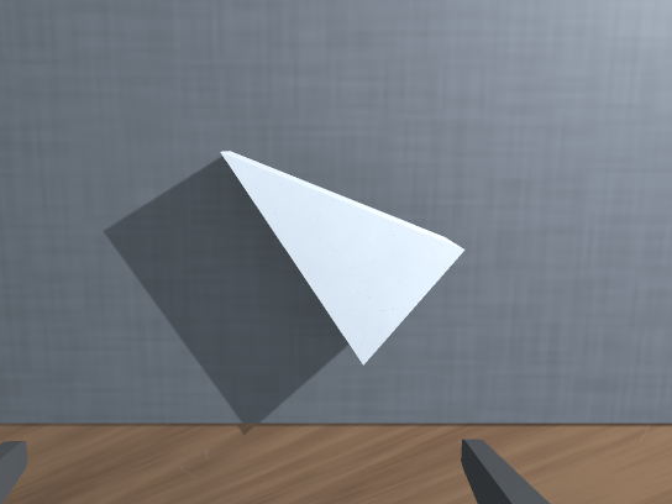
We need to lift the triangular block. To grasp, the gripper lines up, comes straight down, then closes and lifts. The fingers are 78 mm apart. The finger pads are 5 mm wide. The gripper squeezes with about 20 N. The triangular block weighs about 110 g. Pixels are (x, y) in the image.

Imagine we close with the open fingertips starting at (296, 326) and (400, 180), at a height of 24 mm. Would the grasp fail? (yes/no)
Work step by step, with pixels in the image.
Way in: clear.
The fingers overlap it by 13 mm from their tips.
Width at the pads: 45 mm
Once gripped, the pads press on it about 20° from head-on.
Weight: about 110 g
Center of mass: (347, 250), 1 mm horizontally from the middle of where it's gripped
The pads can hold that.
Answer: no
